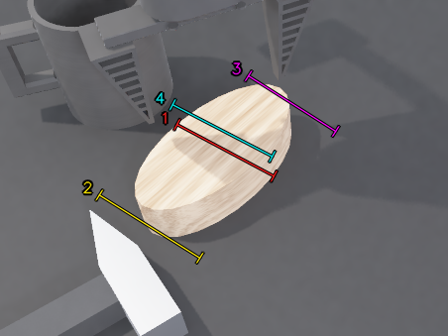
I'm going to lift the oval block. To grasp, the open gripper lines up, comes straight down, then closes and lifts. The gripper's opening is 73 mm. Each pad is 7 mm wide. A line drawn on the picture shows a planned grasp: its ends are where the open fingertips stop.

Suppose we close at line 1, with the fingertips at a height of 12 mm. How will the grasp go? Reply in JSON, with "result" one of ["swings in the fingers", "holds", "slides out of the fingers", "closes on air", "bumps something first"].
{"result": "holds"}
